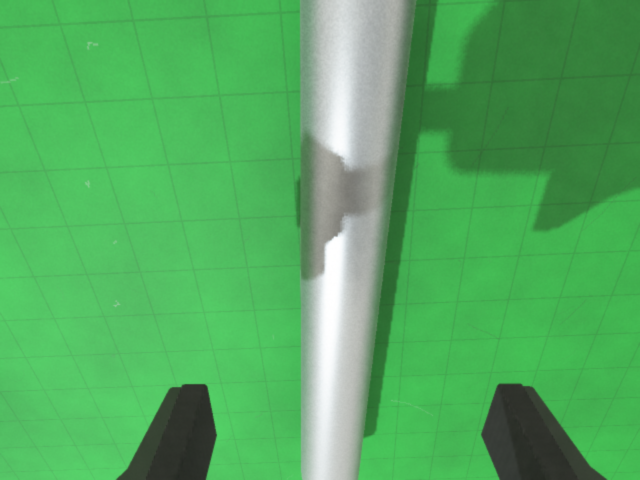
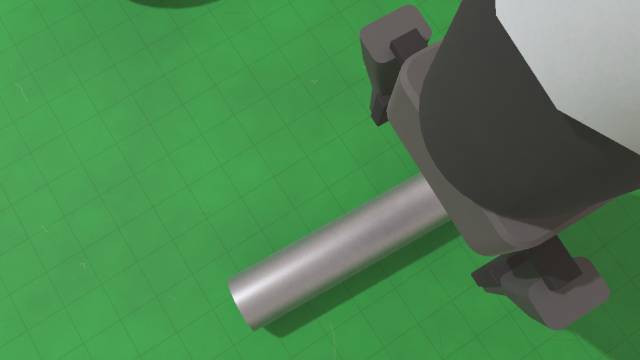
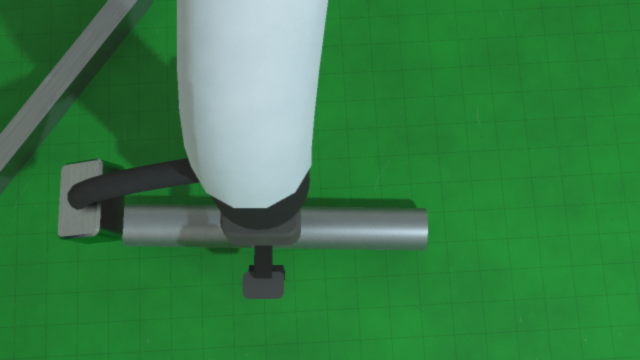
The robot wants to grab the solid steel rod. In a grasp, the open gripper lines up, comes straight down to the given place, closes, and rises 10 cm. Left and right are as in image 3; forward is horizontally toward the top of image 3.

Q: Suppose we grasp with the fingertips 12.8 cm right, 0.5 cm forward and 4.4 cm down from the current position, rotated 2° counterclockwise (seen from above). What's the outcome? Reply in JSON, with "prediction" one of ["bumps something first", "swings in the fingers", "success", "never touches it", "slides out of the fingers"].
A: {"prediction": "never touches it"}

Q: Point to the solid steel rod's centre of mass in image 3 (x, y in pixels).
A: (275, 227)
